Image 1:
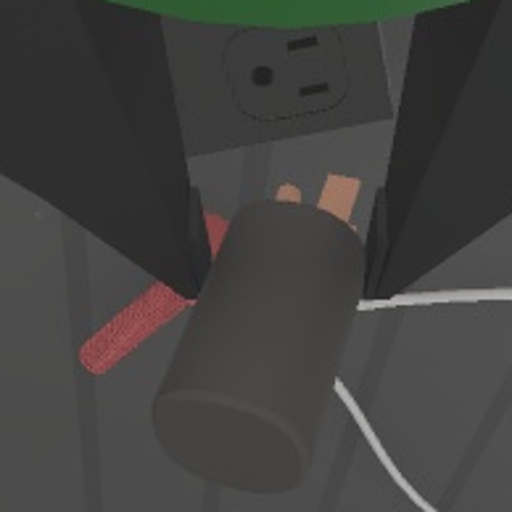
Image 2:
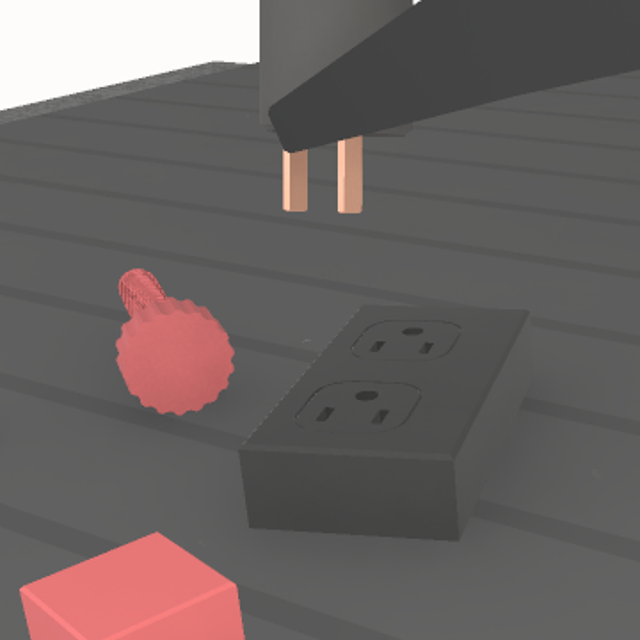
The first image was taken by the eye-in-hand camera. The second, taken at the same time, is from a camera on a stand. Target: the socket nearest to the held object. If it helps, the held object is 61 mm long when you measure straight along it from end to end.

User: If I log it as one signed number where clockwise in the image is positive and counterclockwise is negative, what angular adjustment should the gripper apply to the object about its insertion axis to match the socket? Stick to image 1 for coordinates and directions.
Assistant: -13.4°
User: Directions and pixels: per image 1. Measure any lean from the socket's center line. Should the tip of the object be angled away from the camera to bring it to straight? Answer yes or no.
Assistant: yes
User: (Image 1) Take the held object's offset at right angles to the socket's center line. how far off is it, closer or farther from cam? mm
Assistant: closer, 3.0 mm
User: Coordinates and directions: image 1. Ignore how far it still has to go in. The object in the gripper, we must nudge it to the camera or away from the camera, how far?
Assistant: Away from the camera, 3.0 mm.
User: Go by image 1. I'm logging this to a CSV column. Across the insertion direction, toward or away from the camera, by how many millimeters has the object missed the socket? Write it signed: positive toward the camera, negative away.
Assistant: 3.0
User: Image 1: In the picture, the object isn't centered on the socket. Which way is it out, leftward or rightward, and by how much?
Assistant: Rightward, 6.8 mm
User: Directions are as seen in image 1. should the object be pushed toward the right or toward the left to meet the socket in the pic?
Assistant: toward the left
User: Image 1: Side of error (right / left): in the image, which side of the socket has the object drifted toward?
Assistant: Right
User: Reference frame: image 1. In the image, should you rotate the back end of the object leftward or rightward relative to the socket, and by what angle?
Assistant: Rightward, 15.2°
